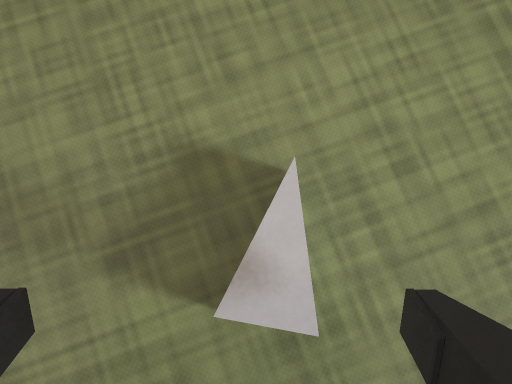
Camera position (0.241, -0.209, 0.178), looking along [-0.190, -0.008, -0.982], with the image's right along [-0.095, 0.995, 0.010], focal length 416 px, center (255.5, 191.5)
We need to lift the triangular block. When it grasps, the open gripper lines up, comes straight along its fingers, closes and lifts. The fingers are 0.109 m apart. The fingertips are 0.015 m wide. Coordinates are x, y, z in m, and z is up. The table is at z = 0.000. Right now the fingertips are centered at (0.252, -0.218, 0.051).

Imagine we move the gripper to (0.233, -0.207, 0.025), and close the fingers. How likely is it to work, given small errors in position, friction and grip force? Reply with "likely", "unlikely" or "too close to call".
too close to call

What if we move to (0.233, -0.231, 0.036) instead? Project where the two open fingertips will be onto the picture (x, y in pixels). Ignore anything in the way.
(25, 242) and (349, 243)

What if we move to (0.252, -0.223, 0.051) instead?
(13, 307) and (383, 308)
